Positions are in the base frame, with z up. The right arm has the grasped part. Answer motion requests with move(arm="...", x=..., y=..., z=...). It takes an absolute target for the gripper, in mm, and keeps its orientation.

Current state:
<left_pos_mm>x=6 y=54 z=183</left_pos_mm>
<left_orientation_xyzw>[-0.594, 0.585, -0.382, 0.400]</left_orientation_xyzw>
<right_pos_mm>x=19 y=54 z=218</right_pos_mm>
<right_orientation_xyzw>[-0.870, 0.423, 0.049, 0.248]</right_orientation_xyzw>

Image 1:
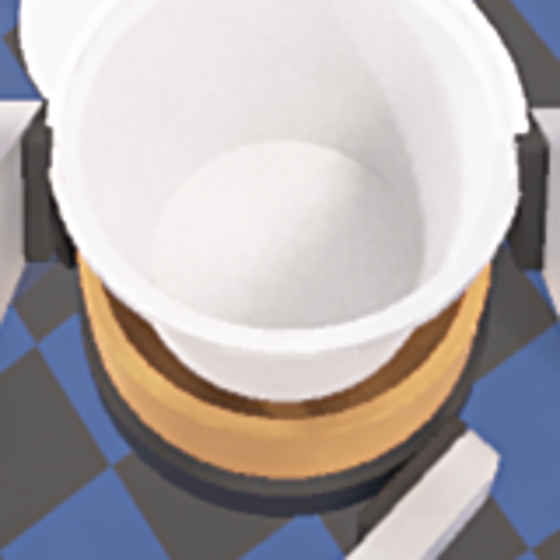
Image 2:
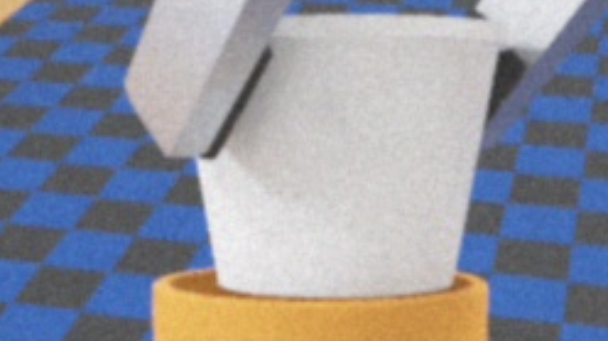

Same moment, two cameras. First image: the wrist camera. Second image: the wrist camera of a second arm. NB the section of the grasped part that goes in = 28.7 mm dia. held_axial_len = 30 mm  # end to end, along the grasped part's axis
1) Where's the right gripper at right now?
x=19 y=54 z=218
